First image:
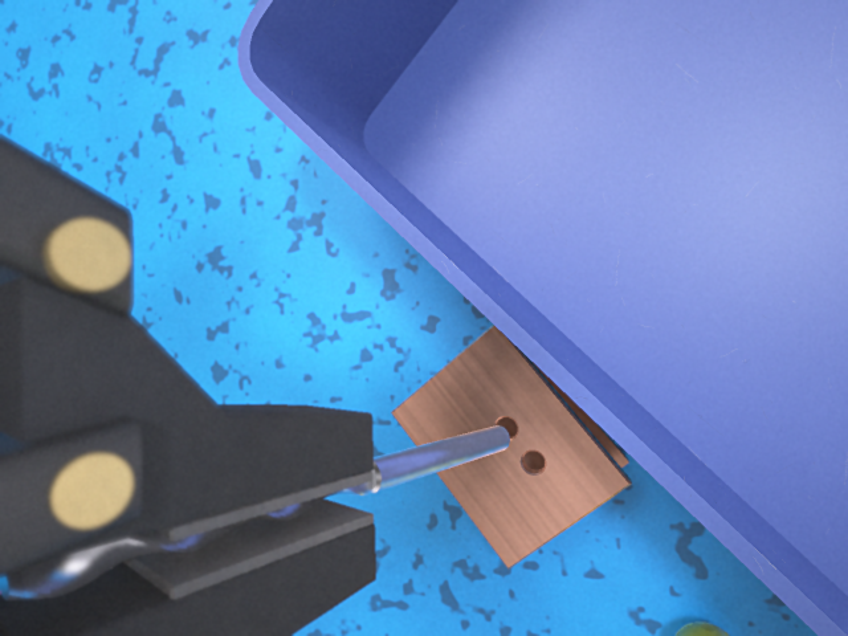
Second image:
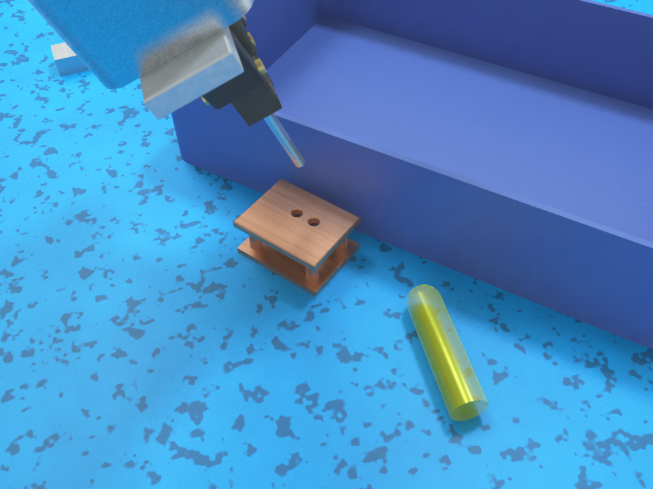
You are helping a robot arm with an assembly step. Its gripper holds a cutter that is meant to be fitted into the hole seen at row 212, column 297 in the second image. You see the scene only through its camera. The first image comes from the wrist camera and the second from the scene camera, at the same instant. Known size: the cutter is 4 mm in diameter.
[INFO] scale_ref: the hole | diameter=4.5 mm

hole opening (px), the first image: (506, 428)
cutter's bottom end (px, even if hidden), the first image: (500, 437)
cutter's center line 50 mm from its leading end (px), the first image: (187, 529)
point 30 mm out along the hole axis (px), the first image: (468, 468)
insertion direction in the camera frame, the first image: [0.33, 0.00, 0.94]
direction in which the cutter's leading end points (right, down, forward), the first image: [0.67, 0.00, 0.74]
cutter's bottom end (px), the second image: (300, 163)
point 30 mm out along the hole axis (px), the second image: (293, 155)
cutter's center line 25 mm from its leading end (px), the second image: (270, 118)
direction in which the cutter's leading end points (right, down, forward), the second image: [0.39, 0.54, 0.75]
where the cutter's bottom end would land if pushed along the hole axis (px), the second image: (303, 205)
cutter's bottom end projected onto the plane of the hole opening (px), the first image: (522, 413)

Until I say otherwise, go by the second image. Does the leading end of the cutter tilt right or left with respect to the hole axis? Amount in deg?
right, 22.4°

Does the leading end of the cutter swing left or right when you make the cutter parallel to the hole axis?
left

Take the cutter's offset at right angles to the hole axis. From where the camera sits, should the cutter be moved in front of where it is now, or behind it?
in front

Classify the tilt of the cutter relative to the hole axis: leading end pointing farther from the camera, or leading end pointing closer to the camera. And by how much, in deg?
farther, 3.8°

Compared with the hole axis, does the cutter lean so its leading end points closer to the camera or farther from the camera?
farther

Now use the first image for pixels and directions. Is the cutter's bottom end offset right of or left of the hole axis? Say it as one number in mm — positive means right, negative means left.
3.2

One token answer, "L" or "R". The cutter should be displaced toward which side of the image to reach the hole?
L

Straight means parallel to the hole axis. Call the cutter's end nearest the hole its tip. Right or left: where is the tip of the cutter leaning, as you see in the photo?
right

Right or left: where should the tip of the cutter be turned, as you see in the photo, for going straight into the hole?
left
